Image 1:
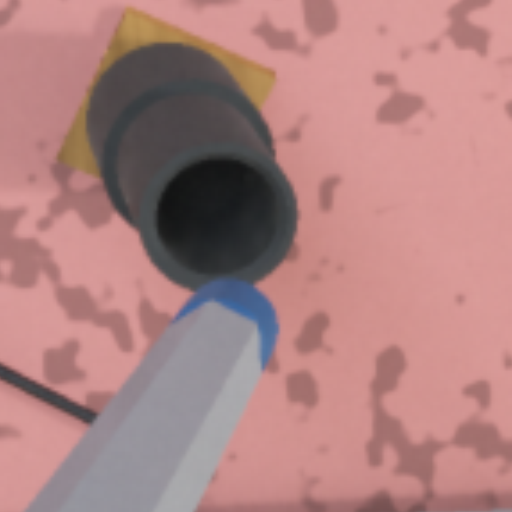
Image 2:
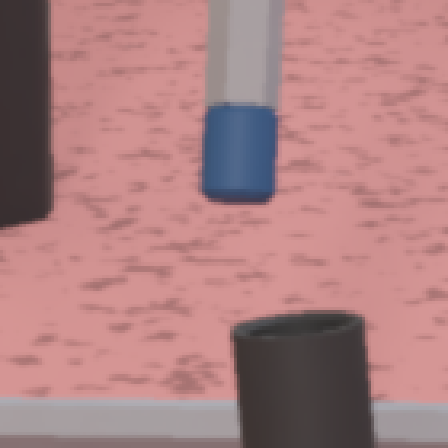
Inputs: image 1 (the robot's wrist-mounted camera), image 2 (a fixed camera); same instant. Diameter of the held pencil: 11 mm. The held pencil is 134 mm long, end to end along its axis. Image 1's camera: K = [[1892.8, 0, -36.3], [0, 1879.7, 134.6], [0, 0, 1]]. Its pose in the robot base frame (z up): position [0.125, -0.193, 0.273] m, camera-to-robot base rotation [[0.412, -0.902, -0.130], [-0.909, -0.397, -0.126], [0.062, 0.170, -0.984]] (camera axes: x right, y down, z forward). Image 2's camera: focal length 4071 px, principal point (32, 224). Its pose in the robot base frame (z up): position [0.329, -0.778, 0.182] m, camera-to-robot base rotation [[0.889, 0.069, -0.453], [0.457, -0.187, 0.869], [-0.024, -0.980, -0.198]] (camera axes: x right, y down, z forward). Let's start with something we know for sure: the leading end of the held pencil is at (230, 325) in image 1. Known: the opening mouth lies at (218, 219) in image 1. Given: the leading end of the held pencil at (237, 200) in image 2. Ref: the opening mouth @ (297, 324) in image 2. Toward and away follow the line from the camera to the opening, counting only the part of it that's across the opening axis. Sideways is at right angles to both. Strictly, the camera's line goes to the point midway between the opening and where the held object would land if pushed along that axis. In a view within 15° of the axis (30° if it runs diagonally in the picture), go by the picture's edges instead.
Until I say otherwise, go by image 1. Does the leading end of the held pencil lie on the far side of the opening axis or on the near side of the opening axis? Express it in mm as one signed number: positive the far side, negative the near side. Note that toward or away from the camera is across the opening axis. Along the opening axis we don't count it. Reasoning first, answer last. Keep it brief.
Image 1: leading end at (230, 325), opening at (218, 219)
Image 2: leading end at (237, 200), opening at (297, 324)
Let g be the gap along the axis, d the offset away from image 1's camera, and s the offset to the right in image 1
s ≈ -4.2 mm
In image 1 it looks 11.2 mm out along the axis: 0.33 g + 0.94 d + 0.03 s = 11.2
In image 2 it looks 18.4 mm out along the axis: 0.98 g - 0.08 d - 0.17 s = 18.4
Solving: g = 18.5 mm, d = 5.6 mm
Answer: 5.6
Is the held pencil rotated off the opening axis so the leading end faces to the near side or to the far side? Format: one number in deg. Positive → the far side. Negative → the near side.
15
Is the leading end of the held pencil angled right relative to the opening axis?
Yes
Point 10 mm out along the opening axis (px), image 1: (231, 244)
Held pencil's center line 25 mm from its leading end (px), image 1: (198, 375)
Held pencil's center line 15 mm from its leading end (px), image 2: (242, 97)
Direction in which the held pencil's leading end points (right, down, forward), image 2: [-0.05, 0.99, -0.12]
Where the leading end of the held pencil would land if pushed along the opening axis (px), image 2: (249, 326)
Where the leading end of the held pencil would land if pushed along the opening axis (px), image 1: (206, 272)
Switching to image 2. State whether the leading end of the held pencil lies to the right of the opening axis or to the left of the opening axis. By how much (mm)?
6.9 mm left
